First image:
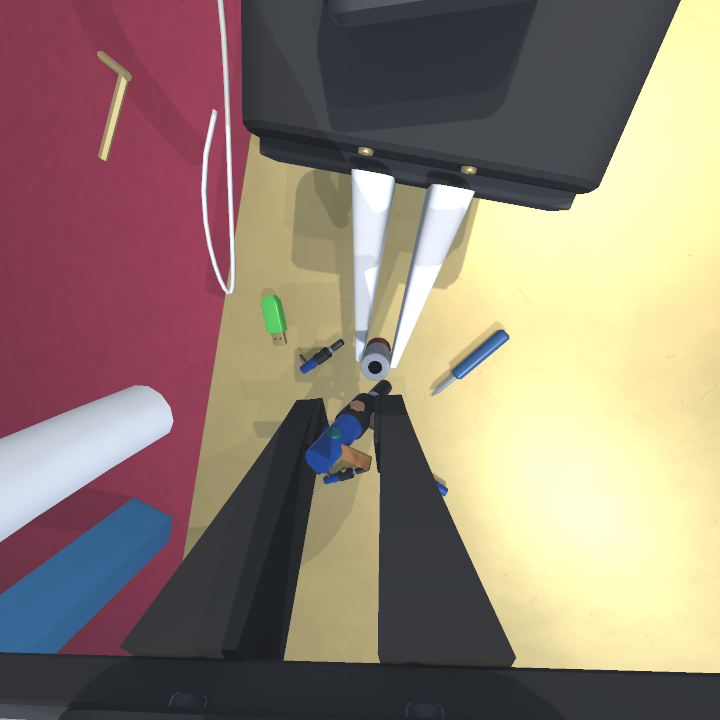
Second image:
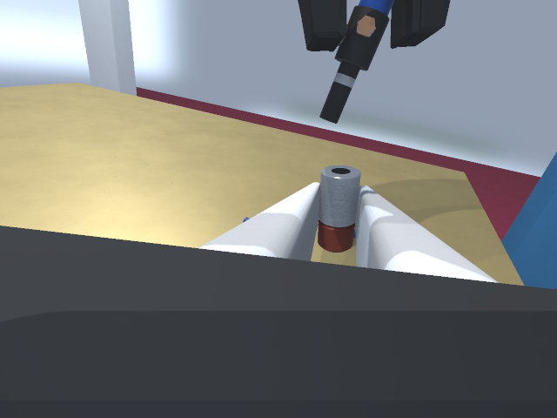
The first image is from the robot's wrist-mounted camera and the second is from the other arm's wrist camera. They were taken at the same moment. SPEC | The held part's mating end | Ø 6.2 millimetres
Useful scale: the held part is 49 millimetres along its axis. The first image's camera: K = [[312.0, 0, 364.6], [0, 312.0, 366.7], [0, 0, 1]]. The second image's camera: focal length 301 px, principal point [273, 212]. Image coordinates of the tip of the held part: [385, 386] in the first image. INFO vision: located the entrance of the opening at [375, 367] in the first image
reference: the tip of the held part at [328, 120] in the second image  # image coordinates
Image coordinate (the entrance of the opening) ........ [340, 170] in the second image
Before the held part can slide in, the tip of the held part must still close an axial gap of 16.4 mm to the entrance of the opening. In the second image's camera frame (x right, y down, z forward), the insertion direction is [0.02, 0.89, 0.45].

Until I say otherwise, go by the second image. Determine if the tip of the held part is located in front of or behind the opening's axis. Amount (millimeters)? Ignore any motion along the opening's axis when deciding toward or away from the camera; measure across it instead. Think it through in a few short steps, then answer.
The second image: tip at [328, 120], opening at [340, 170]
The first image: tip at [385, 386], opening at [375, 367]
Let g be the gap along the axis, d the offset away from the second image's camera, and s the offset to the right in the second image
s ≈ -5.3 mm
In the second image it looks 15.9 mm out along the axis: 0.95 g + 0.32 d + 0.01 s = 15.9
In the first image it looks 6.8 mm out along the axis: 0.35 g + 0.94 d + 0.01 s = 6.8
Solving: g = 16.4 mm, d = 1.2 mm
Final answer: 1.2 mm behind
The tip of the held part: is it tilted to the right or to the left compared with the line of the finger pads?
left
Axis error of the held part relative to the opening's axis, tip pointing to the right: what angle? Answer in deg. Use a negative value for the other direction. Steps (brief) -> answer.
Tip at [328, 120]
30 mm back along its center line: [370, 16]
If it were straight, that would be at [334, 8]
The difference has a component of 37.0 px to the right
At about 3.67 px/mm, that's 37.0 / 3.67 = 10.1 mm
Its tail end leans asin(10.1 / 30) = 20° that way, so its tip points to the left
Final answer: -20
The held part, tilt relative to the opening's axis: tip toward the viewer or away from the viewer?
toward
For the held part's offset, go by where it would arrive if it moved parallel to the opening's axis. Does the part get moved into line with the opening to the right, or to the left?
right
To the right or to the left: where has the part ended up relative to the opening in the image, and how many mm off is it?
To the left, 5.3 mm
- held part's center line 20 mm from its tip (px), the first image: [363, 410]
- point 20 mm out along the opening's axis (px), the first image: [371, 385]
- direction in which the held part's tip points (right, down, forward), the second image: [-0.33, 0.86, 0.38]
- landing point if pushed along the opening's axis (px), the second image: [325, 169]
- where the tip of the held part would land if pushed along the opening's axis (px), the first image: [386, 371]
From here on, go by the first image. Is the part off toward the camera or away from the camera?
away from the camera
